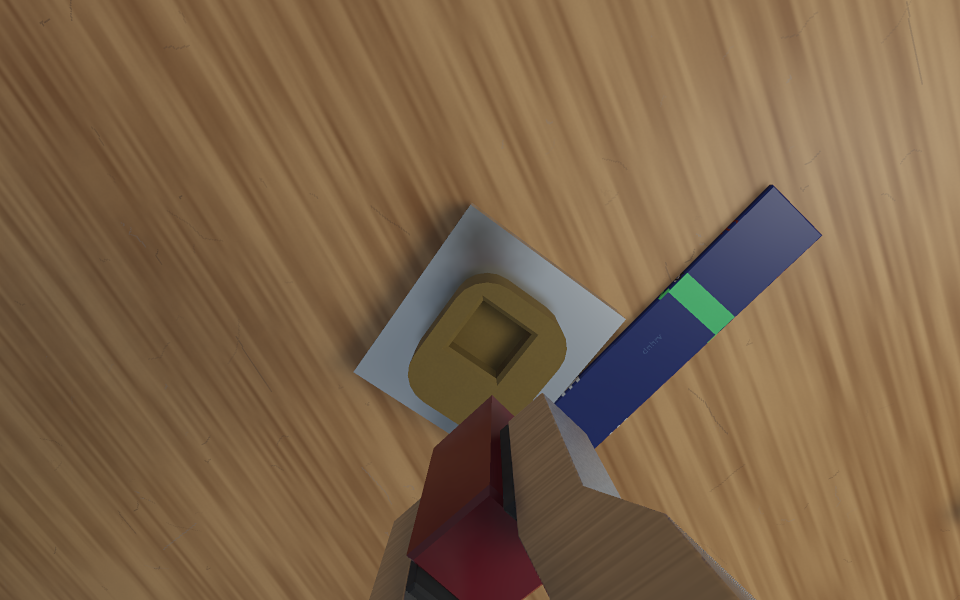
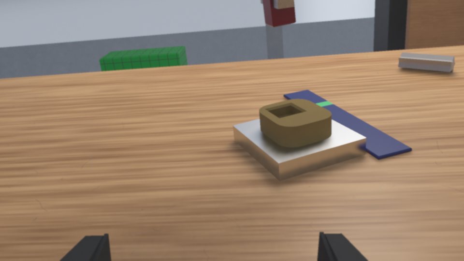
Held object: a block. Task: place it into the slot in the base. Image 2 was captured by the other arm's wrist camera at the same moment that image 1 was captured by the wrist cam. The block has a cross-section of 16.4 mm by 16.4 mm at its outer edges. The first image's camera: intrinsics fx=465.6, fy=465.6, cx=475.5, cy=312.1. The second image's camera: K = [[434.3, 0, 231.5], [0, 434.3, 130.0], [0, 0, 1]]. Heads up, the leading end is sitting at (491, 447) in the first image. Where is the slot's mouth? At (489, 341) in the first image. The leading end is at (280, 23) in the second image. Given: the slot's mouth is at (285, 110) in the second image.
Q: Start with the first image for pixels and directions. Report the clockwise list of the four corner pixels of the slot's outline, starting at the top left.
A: (483, 301), (532, 335), (496, 380), (448, 347)

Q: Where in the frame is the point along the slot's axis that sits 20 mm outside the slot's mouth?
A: (490, 365)

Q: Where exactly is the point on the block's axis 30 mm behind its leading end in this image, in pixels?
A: (489, 559)

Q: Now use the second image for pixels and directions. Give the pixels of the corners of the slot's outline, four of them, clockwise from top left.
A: (267, 109), (290, 103), (304, 111), (280, 117)

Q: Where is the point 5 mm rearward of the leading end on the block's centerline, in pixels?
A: (279, 16)

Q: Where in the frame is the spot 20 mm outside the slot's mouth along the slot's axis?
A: (284, 84)

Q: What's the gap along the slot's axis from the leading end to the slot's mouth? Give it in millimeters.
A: 63 mm

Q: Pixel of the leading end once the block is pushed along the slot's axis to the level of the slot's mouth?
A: (284, 110)

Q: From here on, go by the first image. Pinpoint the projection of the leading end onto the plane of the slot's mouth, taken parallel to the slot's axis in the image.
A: (489, 340)

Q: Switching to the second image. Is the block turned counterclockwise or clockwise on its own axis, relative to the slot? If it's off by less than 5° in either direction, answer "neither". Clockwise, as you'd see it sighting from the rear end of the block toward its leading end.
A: clockwise

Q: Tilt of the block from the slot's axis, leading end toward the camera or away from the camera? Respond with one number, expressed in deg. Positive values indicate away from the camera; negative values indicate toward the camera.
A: 0

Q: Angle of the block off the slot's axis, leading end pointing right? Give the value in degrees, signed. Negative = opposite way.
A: 3

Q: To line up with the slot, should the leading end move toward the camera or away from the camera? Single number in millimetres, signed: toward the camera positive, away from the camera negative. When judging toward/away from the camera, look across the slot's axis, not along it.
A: 0
